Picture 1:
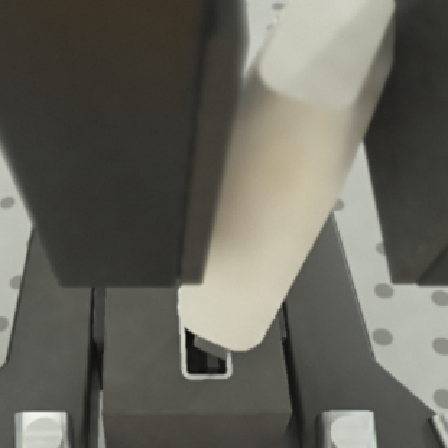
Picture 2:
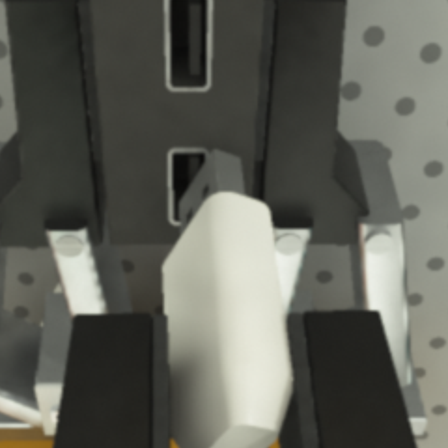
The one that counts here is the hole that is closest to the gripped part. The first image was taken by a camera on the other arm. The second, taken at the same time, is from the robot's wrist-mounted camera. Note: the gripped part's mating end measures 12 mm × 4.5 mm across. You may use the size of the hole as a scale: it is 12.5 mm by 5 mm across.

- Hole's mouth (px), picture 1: [204, 329]
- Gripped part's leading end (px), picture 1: [227, 313]
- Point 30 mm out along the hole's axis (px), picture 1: [227, 161]
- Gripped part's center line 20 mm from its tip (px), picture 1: [255, 234]
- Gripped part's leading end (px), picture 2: [208, 181]
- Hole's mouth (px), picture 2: [188, 187]
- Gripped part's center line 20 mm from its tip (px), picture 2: [218, 283]
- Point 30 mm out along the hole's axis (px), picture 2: [192, 324]
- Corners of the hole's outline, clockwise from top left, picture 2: [171, 151], [205, 151], [204, 221], [172, 221]
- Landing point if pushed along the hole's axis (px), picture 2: [208, 177]
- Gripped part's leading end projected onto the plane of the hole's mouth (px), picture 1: [226, 317]
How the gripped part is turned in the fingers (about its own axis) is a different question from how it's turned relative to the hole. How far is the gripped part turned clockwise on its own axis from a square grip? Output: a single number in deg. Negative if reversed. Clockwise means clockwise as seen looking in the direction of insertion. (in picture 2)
+26
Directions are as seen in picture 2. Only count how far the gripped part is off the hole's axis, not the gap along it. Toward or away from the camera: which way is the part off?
Toward the camera
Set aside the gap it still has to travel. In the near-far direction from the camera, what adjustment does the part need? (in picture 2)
Move it farther from the camera.
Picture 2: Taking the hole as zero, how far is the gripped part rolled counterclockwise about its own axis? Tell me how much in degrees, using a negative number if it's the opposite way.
-26
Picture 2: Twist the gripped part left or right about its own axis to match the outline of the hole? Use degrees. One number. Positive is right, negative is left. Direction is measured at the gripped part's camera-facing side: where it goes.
-26
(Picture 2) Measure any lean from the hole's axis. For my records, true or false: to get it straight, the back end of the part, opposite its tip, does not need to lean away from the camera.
True
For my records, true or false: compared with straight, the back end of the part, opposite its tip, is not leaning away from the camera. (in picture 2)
False
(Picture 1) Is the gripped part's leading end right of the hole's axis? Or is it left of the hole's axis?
Right
